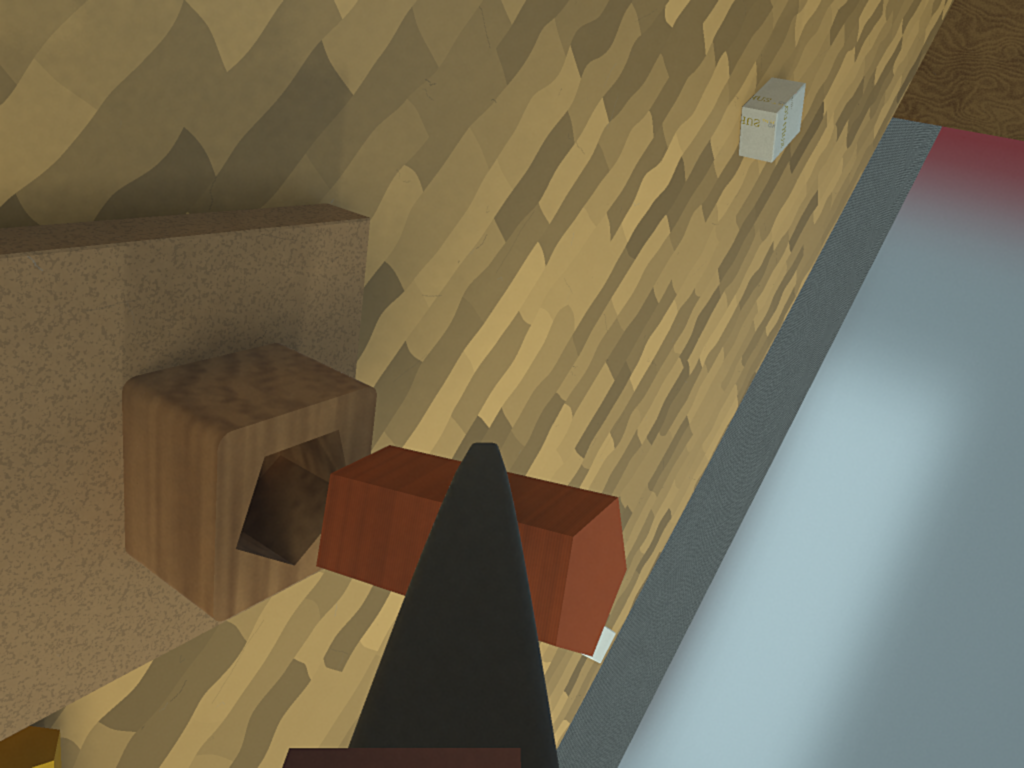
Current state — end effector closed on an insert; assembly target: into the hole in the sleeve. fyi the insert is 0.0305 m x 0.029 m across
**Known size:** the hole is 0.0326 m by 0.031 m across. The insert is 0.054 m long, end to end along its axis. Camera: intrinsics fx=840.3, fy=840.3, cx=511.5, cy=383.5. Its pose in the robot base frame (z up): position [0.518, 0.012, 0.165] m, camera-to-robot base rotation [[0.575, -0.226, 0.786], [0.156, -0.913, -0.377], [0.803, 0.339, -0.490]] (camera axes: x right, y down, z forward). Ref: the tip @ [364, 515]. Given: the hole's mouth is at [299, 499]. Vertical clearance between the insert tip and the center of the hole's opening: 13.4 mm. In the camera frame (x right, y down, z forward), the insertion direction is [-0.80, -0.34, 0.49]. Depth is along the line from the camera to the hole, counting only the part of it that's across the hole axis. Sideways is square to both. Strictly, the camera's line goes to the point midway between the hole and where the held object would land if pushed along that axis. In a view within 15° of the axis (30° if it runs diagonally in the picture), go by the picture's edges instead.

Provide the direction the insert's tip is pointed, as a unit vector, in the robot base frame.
[-0.08, -0.19, -0.98]
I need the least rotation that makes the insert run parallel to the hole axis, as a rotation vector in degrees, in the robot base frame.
[11, -5, 0]
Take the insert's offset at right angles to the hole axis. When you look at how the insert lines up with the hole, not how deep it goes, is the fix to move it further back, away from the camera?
No
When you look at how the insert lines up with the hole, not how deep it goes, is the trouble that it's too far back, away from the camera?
Yes
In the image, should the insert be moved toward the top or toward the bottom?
Bottom
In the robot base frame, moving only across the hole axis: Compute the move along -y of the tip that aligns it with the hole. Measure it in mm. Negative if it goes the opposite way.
0
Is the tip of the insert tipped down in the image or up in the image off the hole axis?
down
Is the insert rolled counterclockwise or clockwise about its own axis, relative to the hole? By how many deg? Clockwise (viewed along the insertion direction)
0 deg
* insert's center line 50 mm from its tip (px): [574, 574]
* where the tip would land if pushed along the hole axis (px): [321, 490]
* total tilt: 12 deg
